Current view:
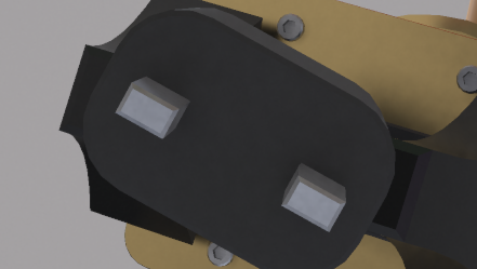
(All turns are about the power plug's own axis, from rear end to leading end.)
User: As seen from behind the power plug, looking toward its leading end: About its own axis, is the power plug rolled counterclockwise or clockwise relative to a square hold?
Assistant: Counterclockwise

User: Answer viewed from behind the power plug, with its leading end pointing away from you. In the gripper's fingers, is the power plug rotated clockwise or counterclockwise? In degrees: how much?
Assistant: Counterclockwise, 13 deg
